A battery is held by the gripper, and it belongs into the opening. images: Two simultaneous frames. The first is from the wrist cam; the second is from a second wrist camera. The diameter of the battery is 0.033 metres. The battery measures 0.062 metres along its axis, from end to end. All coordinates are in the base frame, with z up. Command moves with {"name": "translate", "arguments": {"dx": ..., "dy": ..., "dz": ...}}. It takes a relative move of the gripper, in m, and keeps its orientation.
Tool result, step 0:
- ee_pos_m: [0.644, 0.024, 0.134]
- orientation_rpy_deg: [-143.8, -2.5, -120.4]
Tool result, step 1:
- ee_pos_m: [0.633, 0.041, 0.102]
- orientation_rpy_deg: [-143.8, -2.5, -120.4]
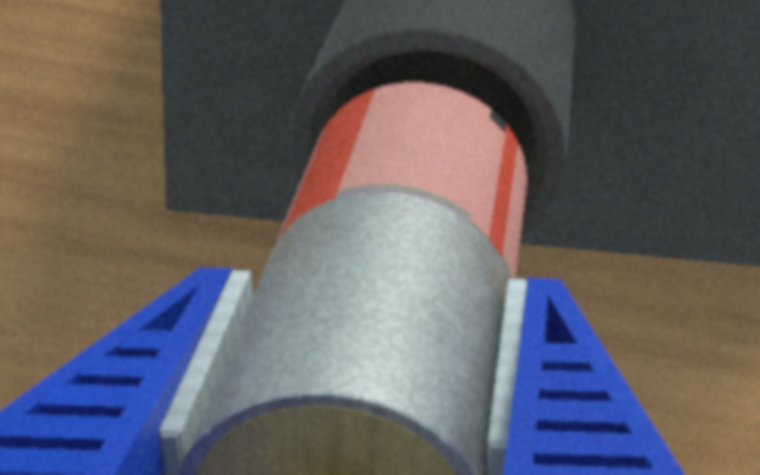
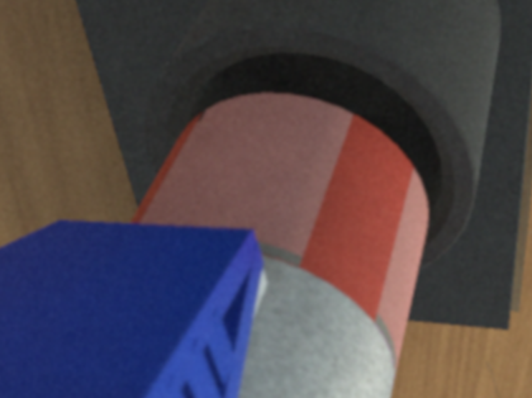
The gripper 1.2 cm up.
{"name": "translate", "arguments": {"dx": 0.000, "dy": 0.000, "dz": 0.012}}
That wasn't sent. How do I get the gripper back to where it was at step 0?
{"name": "translate", "arguments": {"dx": 0.011, "dy": -0.017, "dz": 0.032}}
